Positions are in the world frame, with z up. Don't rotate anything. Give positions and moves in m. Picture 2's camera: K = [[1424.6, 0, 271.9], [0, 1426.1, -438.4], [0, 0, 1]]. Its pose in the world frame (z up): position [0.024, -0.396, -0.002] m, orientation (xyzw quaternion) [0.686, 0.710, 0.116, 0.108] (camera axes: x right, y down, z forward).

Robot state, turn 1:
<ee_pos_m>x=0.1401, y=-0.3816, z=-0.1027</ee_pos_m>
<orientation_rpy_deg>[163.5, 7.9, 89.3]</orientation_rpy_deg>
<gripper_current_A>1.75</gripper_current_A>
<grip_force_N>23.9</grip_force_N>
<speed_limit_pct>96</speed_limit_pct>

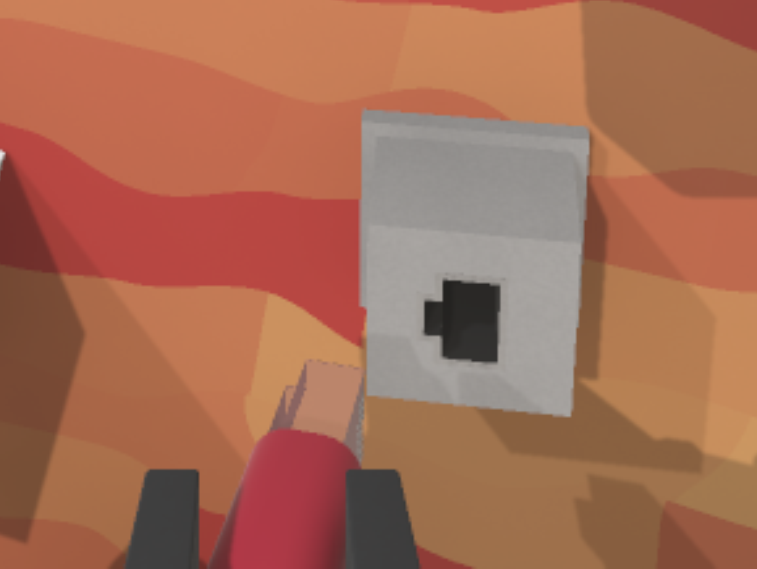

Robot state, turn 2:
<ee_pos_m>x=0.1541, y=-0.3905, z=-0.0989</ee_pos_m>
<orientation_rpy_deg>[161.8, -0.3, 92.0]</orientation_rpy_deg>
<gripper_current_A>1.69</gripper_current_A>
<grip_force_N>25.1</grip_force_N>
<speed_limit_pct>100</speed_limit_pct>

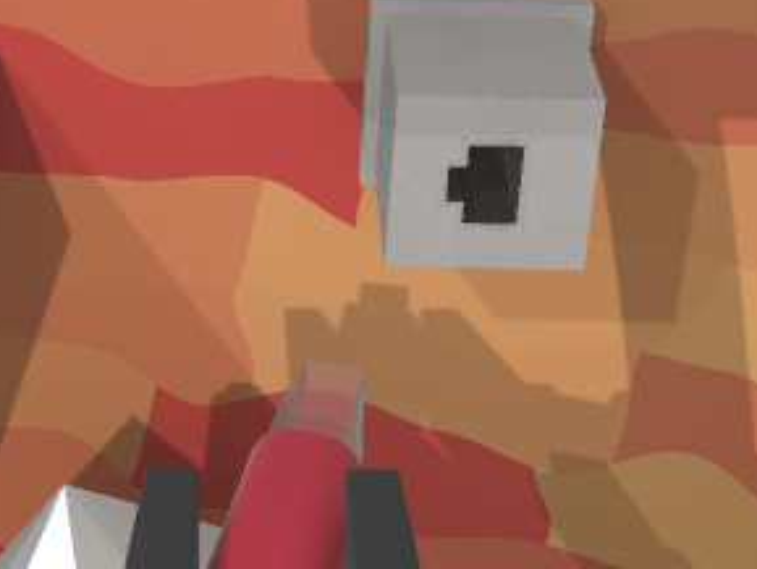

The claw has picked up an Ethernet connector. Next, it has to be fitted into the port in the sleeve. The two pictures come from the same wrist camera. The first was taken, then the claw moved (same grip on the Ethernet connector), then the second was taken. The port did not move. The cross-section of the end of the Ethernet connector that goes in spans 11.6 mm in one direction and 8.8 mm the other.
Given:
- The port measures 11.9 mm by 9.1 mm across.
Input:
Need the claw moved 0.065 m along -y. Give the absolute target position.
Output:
x=0.1541, y=-0.4555, z=-0.0989

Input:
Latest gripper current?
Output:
1.69 A
